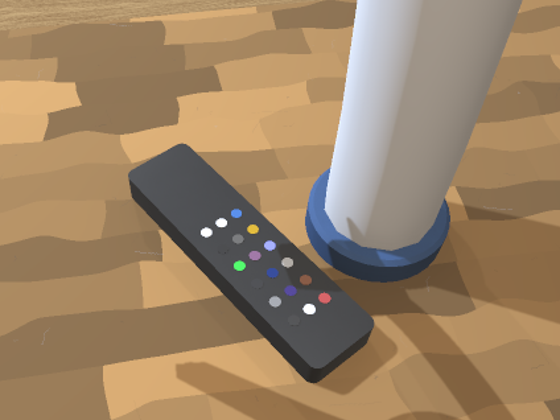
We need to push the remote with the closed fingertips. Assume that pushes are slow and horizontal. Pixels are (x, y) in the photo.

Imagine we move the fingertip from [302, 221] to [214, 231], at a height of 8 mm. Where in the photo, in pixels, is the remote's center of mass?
[241, 252]

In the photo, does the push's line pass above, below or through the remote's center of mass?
Above it

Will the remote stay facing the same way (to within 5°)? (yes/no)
no
